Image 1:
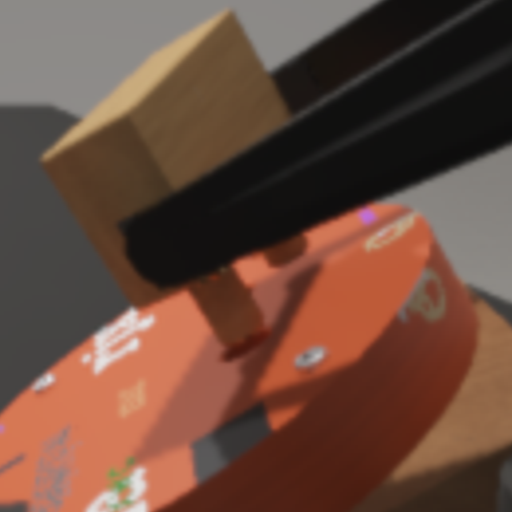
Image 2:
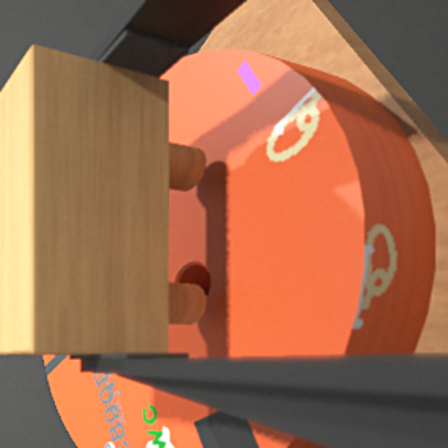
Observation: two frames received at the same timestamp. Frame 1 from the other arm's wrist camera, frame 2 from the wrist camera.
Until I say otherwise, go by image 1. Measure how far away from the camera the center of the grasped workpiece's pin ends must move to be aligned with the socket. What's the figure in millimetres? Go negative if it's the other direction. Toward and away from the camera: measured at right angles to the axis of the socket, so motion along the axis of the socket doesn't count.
6.8
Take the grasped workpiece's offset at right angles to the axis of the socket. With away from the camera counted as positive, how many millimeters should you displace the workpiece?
6.8 mm
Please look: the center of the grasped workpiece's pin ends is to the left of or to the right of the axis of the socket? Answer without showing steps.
right
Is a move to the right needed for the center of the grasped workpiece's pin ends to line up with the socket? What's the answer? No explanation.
no
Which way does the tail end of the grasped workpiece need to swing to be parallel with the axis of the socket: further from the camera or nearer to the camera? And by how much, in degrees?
0 degrees
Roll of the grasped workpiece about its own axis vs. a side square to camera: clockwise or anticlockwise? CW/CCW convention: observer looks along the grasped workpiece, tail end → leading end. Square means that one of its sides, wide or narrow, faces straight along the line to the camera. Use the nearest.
clockwise
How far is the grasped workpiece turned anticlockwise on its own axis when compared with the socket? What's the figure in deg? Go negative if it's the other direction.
-26
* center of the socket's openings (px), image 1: [237, 320]
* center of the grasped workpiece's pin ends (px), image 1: [268, 293]
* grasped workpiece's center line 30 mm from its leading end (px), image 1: [163, 117]
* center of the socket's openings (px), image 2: [170, 235]
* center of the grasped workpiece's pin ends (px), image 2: [192, 237]
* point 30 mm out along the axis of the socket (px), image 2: [35, 221]
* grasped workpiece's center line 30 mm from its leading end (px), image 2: [44, 219]
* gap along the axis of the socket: 3.0 mm
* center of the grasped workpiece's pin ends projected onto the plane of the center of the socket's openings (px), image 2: [204, 239]
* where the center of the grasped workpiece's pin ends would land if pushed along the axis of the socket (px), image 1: [278, 309]
